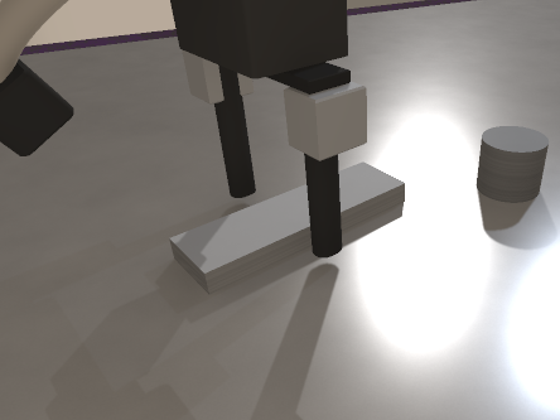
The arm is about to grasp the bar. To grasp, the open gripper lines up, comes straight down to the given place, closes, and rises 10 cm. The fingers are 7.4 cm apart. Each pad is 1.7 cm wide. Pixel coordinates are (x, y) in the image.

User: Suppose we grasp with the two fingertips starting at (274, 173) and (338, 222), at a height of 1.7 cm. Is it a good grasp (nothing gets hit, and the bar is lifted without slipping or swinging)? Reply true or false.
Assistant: false
